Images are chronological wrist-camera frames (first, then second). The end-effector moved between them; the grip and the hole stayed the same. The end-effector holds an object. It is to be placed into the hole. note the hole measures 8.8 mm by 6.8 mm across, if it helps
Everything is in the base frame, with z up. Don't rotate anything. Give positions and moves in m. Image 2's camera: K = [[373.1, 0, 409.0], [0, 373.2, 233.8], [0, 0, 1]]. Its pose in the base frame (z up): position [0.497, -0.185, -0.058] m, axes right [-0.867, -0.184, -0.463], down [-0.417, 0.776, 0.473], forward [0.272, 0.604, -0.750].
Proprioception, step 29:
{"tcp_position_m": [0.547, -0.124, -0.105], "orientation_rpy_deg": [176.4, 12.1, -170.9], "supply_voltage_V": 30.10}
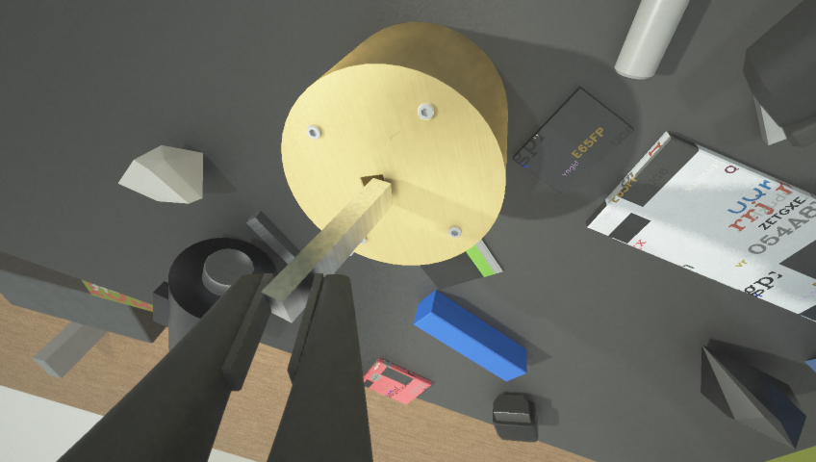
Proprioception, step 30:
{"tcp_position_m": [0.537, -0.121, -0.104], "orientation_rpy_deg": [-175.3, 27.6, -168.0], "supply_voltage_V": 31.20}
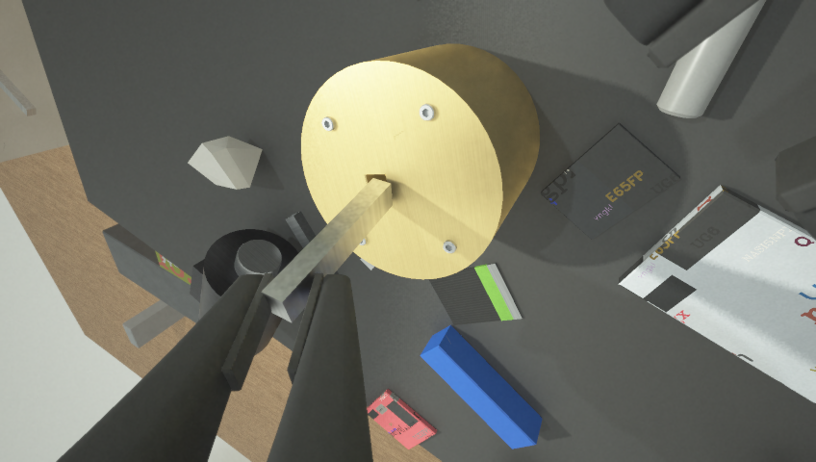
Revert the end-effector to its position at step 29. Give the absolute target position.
[0.547, -0.124, -0.105]
